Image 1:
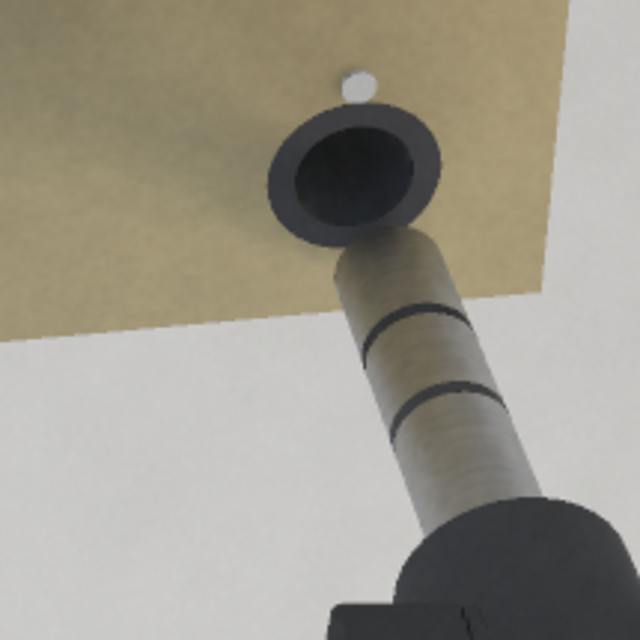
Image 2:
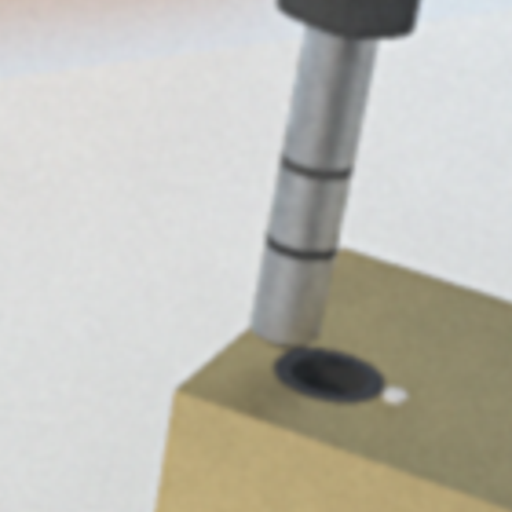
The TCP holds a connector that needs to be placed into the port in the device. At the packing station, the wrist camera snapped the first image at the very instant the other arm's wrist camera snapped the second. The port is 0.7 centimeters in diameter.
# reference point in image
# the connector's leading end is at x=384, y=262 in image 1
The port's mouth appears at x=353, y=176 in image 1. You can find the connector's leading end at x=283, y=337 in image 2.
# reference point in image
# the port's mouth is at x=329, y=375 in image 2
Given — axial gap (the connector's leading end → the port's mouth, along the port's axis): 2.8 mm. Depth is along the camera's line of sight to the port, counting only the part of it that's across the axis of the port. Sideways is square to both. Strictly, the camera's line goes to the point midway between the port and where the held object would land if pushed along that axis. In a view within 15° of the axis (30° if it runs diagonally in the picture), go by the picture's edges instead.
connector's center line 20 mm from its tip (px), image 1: x=464, y=467
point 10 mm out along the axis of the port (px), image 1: x=390, y=270
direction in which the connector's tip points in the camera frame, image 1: [0.01, -0.59, 0.81]
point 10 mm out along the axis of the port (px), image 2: x=349, y=274
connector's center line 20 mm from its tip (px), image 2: x=323, y=128
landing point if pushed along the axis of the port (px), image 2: x=278, y=365
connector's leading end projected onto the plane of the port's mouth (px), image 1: x=374, y=236
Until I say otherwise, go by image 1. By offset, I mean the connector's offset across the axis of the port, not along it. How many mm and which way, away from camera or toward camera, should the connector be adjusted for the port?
5 mm toward the camera.
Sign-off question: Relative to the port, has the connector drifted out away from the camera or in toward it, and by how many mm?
Out away from the camera, 5 mm
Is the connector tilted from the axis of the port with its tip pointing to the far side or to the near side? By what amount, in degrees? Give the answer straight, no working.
1 degree to the far side
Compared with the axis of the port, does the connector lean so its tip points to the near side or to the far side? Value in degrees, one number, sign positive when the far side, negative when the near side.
1
